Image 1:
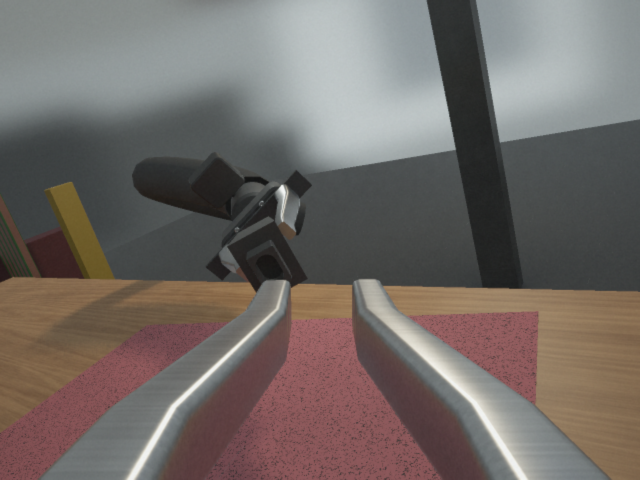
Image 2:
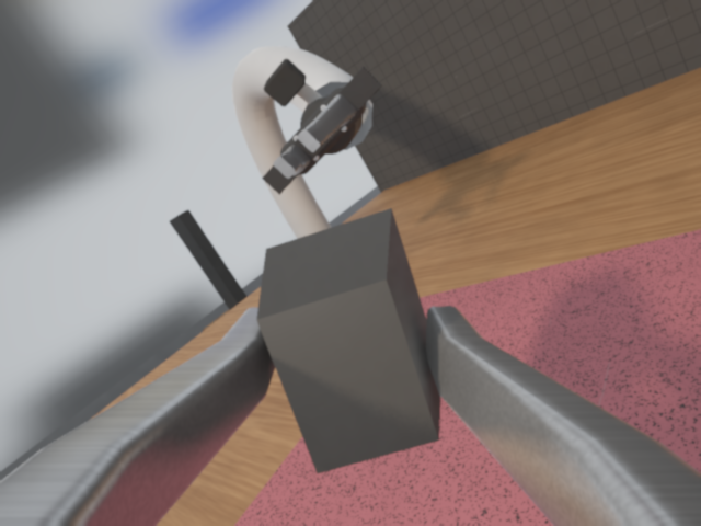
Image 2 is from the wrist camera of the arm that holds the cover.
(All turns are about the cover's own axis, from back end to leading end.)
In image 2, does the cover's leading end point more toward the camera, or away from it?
Away
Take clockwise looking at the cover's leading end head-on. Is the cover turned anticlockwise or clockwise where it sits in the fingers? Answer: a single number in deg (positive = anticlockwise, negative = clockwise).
-18.0
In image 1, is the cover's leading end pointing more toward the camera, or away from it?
Toward
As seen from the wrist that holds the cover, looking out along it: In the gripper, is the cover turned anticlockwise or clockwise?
Anticlockwise
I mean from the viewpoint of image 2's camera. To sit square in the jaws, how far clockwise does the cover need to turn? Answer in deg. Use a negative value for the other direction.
18.0
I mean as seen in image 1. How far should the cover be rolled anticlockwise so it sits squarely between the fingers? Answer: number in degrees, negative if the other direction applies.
18.0
